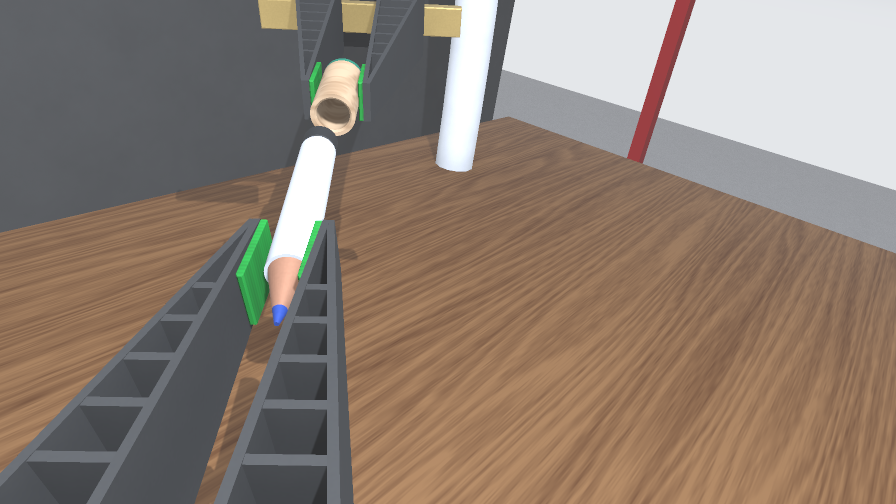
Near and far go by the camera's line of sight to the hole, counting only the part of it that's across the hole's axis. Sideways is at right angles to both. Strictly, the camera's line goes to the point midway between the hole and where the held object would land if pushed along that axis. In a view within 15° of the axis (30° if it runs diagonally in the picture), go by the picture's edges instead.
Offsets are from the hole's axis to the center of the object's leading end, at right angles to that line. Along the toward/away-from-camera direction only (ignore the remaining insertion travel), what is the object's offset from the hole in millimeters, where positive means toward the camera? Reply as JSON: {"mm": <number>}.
{"mm": -1.7}

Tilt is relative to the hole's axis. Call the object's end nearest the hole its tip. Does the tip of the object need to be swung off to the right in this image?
Yes.

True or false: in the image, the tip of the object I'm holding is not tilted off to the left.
False

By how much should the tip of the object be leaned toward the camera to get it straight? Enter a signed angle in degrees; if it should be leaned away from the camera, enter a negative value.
3°

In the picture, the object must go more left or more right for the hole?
More right

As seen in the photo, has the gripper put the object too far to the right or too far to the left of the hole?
It has put it too far to the left.
